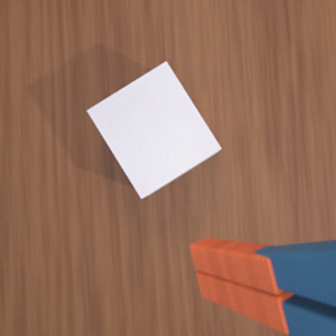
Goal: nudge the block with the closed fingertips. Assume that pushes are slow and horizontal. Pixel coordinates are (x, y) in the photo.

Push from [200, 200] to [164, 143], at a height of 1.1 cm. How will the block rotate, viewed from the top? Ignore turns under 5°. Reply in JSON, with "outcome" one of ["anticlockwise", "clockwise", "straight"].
{"outcome": "straight"}
